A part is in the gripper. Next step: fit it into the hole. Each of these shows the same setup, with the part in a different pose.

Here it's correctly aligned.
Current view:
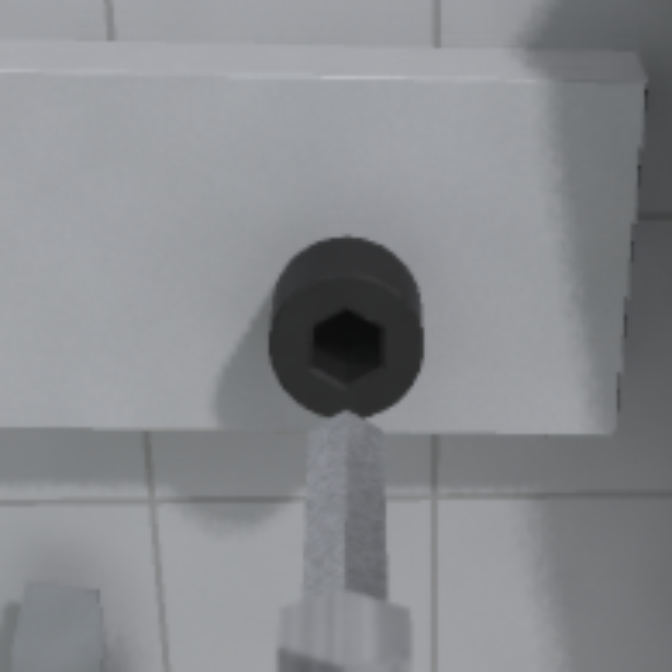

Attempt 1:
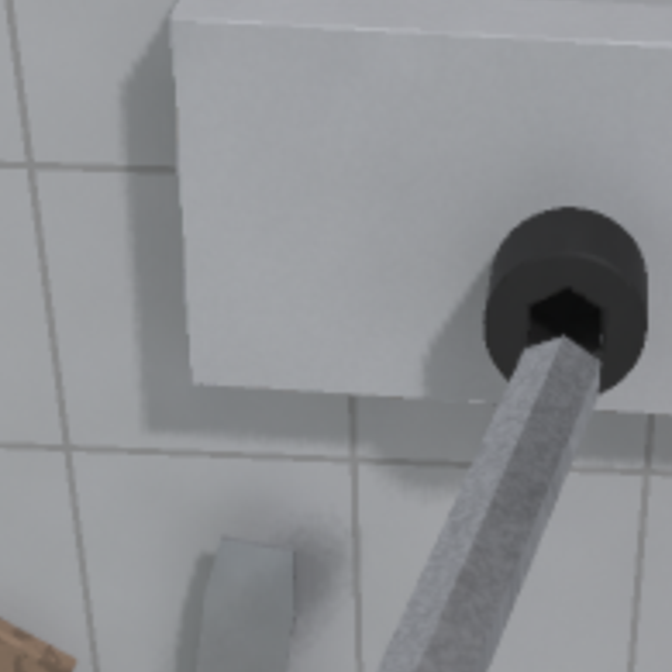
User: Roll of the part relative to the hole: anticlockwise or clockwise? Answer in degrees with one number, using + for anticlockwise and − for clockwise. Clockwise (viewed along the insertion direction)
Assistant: 0

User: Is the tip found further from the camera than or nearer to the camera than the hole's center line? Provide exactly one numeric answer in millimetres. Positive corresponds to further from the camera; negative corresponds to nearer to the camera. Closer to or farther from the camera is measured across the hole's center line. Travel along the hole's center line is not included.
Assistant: -5

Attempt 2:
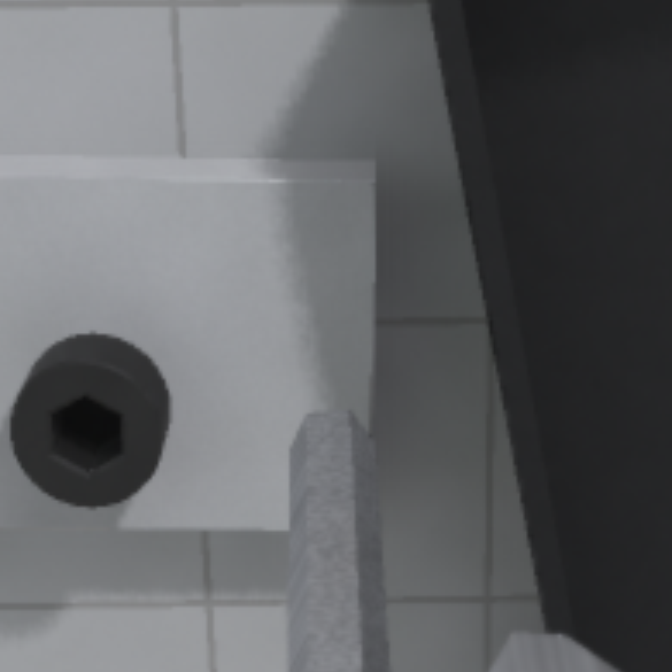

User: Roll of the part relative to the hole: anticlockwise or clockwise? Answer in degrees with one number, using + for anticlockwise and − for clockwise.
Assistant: -24

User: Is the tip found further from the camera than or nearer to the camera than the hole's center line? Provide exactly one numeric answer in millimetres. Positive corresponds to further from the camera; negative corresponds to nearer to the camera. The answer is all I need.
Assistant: -13

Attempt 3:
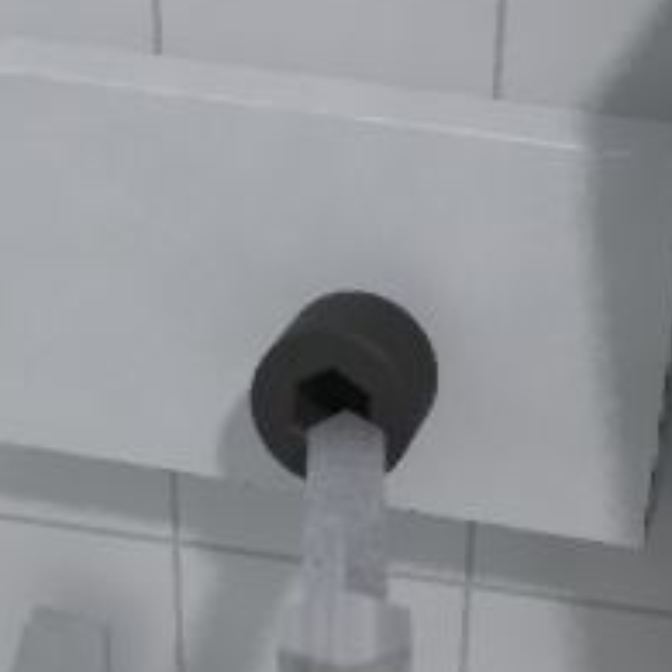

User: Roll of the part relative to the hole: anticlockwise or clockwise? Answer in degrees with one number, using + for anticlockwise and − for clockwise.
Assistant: 2

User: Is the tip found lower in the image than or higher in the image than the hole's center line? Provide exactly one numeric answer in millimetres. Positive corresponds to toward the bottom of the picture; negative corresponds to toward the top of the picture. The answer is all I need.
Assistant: 2

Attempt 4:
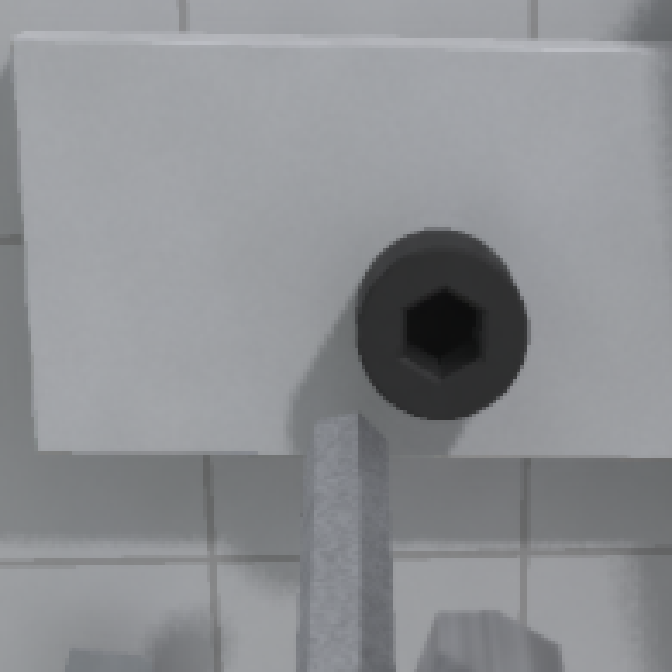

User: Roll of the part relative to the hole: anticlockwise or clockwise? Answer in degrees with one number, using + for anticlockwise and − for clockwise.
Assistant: -16

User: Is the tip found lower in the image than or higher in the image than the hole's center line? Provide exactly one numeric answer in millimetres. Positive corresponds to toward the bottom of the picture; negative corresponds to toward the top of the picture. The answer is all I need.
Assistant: 10

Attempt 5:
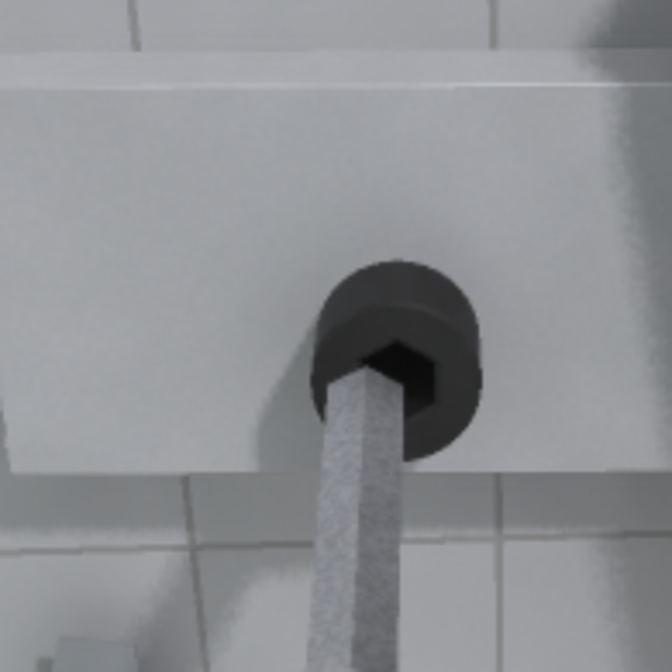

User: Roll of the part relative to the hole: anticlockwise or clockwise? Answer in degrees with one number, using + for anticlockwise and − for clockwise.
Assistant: -2

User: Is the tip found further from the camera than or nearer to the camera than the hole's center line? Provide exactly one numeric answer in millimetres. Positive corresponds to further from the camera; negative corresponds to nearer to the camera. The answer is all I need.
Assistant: 0

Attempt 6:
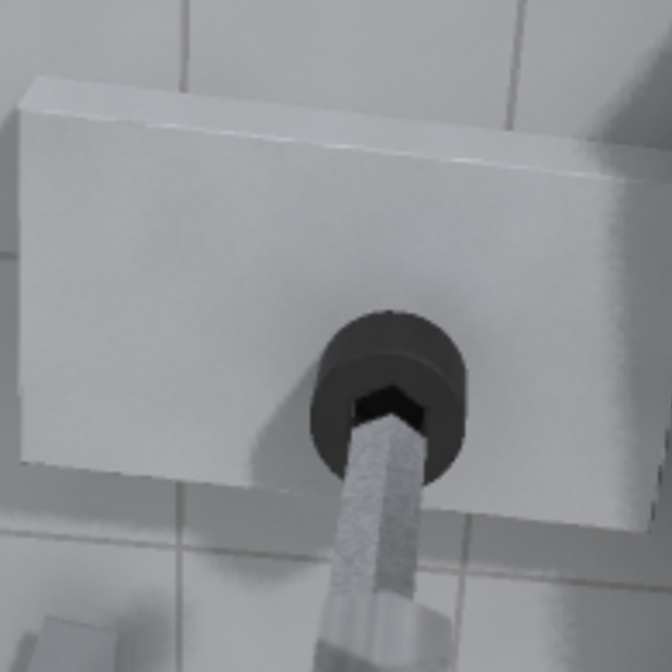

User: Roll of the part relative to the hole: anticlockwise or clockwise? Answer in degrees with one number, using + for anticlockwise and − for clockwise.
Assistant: -2

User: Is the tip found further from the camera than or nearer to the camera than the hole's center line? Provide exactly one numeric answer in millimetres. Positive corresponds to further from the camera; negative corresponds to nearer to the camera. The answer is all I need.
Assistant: -5

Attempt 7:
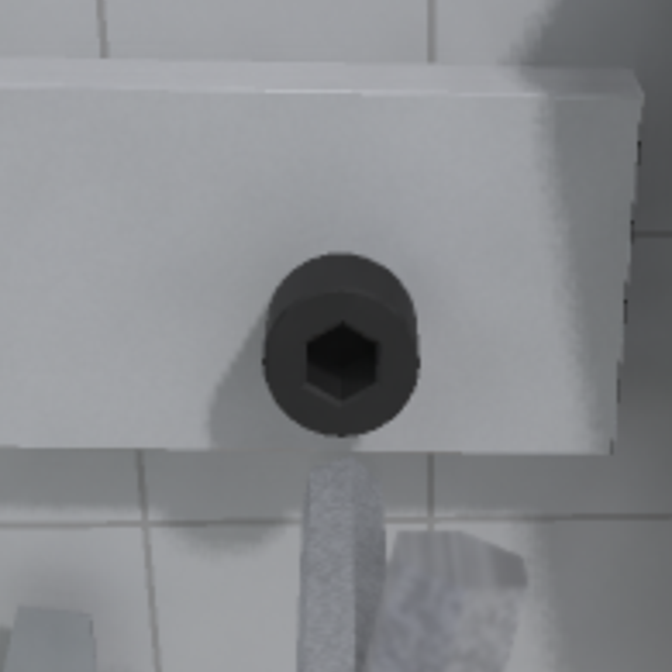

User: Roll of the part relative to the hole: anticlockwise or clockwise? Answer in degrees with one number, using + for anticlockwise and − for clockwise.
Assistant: -12

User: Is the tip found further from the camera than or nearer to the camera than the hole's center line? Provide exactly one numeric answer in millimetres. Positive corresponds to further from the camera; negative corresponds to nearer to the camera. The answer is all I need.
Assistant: 5
